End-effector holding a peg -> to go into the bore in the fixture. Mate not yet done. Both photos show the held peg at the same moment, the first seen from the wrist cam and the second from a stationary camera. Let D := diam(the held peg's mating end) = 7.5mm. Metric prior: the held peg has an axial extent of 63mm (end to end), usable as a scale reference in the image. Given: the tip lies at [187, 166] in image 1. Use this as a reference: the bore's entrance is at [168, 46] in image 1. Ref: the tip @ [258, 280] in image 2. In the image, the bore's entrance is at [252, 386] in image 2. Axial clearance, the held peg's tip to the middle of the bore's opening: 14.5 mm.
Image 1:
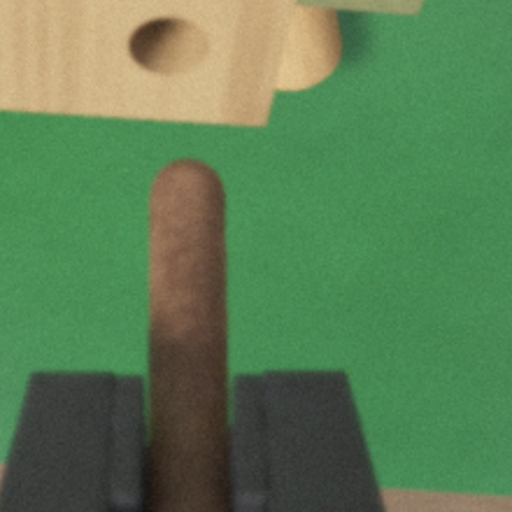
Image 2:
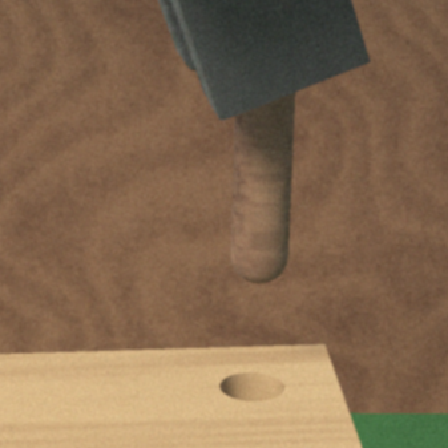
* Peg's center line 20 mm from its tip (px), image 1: [188, 341]
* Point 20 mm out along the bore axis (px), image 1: [168, 207]
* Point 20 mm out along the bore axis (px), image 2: [257, 248]
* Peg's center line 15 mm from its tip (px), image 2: [262, 173]
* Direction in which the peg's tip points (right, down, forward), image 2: [-0.06, 0.91, 0.40]
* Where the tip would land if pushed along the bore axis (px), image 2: [255, 380]
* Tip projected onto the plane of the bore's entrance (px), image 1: [186, 52]
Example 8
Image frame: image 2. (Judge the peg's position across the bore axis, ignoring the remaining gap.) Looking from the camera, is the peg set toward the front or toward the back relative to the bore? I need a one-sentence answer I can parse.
It is set toward the back.
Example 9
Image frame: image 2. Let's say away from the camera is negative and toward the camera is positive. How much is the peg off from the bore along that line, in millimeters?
-2 mm
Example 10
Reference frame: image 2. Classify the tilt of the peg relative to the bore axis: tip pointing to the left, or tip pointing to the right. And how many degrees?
0°
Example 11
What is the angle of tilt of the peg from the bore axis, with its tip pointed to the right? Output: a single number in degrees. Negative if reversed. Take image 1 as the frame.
0
